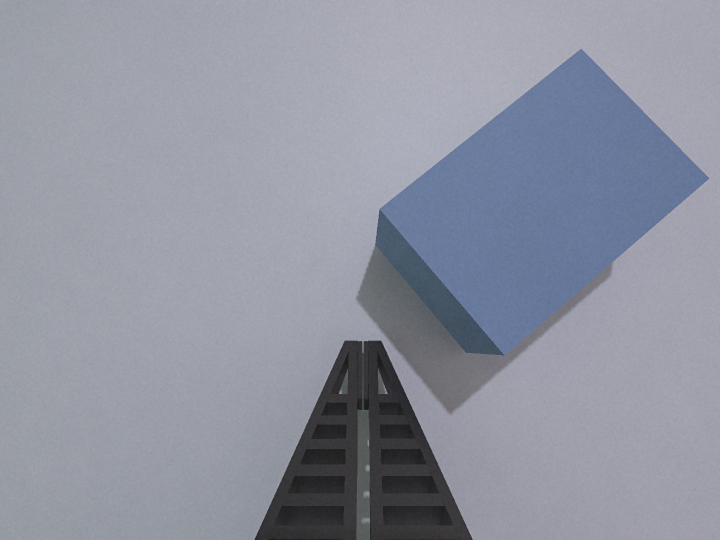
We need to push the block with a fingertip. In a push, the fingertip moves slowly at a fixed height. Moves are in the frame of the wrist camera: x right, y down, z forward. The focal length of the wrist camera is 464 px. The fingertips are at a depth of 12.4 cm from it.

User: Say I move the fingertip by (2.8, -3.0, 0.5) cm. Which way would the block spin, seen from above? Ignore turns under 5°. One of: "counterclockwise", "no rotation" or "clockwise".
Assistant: clockwise
